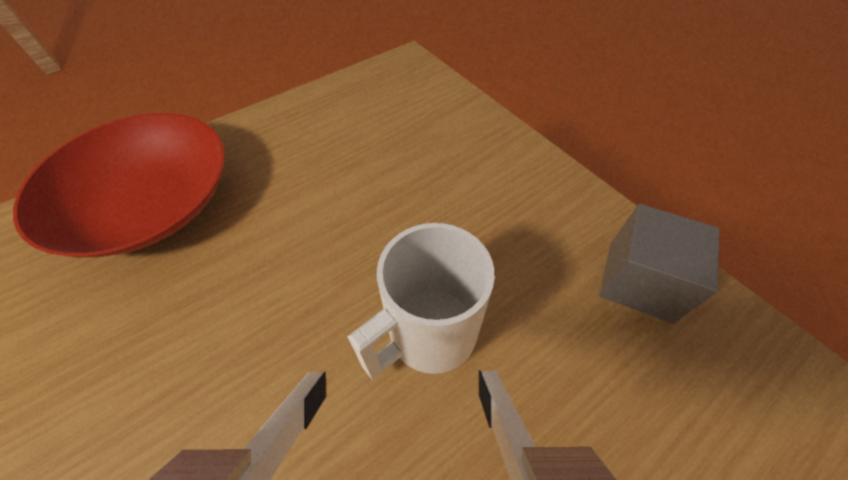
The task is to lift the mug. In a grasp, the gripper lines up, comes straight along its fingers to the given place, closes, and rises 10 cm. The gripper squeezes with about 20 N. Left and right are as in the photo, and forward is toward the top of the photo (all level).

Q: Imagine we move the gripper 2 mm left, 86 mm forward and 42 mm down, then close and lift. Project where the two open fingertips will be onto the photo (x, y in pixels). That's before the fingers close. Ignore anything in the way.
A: (357, 258) and (456, 257)

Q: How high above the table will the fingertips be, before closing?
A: 96 mm

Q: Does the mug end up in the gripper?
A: Yes

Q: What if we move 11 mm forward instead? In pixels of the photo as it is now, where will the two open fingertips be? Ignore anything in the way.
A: (330, 356) and (476, 354)

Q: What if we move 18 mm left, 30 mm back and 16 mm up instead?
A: (248, 464) and (436, 463)

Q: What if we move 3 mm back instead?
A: (325, 392) and (479, 391)

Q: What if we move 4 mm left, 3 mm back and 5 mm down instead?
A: (317, 395) and (467, 394)
